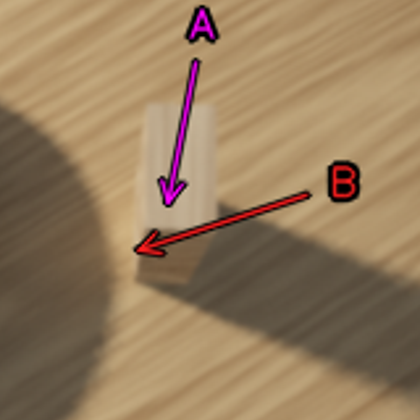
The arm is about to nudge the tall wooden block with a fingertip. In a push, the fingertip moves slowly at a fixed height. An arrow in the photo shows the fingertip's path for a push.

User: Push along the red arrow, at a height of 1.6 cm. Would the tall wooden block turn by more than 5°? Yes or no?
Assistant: Yes
